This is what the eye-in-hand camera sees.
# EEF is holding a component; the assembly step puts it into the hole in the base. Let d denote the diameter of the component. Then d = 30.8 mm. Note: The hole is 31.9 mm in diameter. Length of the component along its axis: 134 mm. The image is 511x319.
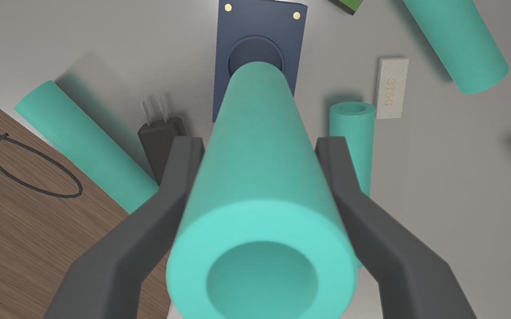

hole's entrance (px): [255, 67]
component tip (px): [258, 92]
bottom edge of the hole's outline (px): [255, 93]
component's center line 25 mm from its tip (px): [258, 105]
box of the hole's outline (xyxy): [227, 38, 282, 93]
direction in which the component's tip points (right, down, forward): [-0.01, -0.39, 0.92]
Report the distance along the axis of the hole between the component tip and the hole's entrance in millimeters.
Can't tell exactly when looking along the axis: about 25 to 48 mm. A look from the side would help.
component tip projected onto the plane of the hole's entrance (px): [258, 77]
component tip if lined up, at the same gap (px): [254, 81]
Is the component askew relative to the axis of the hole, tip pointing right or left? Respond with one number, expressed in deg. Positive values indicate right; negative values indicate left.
0
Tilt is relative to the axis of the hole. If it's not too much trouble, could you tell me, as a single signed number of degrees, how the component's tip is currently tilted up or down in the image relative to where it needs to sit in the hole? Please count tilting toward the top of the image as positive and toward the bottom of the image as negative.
-2°
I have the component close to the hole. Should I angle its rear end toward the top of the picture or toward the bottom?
Bottom
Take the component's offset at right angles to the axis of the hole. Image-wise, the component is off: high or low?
Low
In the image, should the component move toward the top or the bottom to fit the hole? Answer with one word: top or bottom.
top
